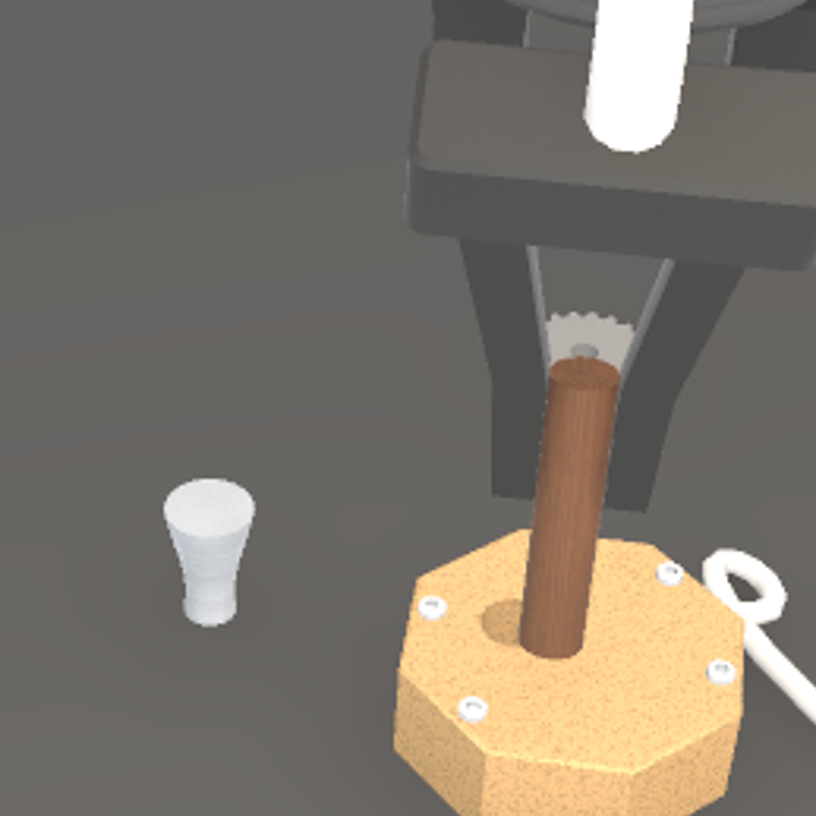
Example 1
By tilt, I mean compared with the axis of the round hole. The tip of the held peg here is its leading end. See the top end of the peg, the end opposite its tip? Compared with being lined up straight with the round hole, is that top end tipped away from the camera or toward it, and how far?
Away from the camera, 8 degrees.
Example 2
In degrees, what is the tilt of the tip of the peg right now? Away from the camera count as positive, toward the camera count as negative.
-8°
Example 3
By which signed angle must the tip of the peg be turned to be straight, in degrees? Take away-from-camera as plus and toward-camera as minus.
+8°
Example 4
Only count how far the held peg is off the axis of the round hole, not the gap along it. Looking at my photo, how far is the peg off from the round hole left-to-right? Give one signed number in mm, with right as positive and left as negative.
+8 mm
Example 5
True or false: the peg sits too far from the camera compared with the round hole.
False
